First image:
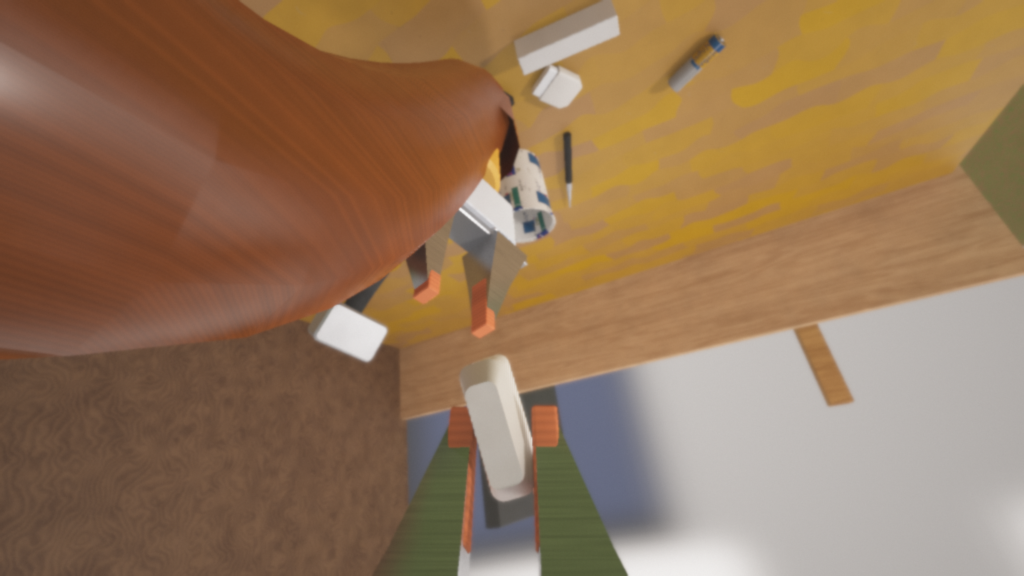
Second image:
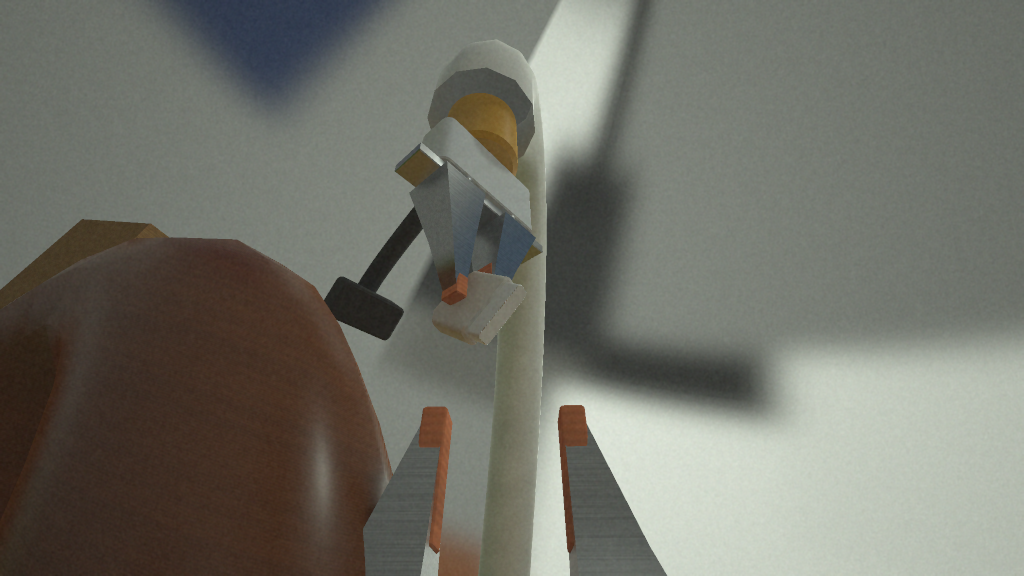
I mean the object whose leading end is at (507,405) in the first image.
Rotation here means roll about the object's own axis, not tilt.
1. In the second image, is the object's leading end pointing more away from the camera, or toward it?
Toward
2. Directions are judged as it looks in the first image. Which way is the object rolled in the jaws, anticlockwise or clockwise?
Anticlockwise
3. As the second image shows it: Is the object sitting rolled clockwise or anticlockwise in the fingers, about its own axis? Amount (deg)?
16 degrees clockwise
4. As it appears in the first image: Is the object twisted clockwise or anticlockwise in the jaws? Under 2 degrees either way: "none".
Anticlockwise
